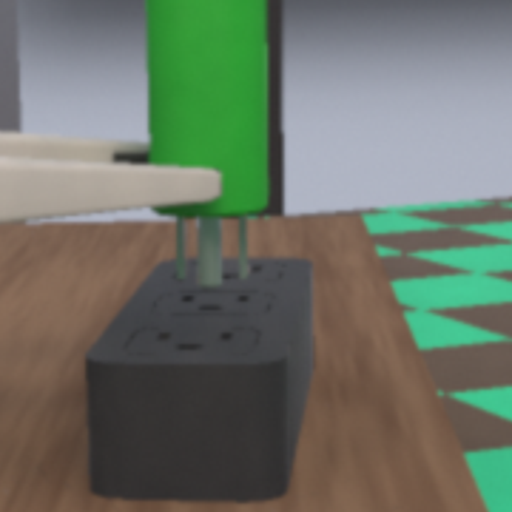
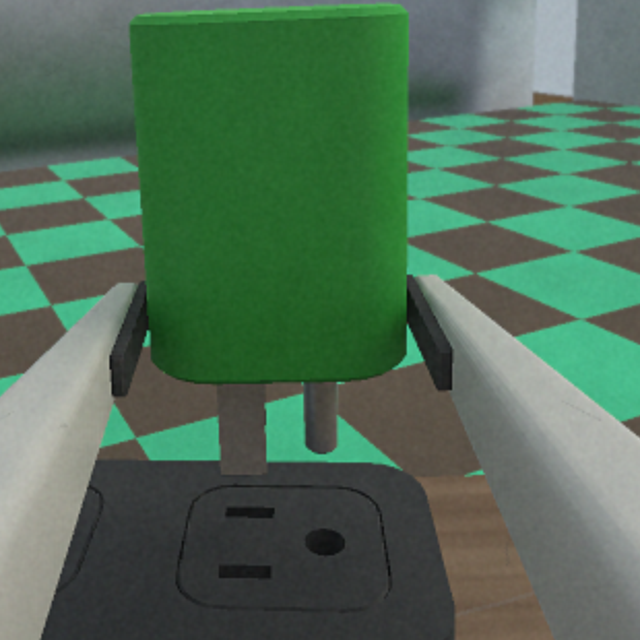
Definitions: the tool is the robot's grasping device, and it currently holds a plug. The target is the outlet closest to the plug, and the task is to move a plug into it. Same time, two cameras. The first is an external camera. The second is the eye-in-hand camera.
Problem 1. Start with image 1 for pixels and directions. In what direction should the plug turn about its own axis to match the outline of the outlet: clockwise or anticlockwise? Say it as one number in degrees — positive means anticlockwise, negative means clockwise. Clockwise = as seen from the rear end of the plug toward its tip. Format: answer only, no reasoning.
-3

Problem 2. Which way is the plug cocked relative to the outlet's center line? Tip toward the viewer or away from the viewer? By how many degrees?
0°

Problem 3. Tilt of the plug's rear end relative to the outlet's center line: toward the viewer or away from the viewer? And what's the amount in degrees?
0°

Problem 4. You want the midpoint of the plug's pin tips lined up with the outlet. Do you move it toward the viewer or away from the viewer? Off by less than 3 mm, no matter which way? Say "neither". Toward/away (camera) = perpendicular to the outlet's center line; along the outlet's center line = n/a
neither

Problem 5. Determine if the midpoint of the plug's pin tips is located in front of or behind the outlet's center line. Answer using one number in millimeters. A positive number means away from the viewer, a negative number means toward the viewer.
0

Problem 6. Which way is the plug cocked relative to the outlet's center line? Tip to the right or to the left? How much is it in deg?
0°
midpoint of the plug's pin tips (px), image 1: (211, 281)
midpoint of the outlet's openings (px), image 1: (192, 340)
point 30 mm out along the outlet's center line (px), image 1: (189, 194)
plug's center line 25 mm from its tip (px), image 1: (209, 158)
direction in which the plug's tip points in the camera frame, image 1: [0.04, 0.98, 0.19]
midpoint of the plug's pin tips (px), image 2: (280, 447)
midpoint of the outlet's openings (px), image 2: (283, 541)
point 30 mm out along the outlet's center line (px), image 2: (277, 345)
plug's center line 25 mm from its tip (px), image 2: (275, 283)
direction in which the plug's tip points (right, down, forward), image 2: [0.04, 0.98, 0.21]
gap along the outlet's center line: 12 mm
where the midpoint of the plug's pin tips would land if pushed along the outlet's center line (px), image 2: (282, 522)
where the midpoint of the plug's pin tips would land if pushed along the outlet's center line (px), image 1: (212, 340)
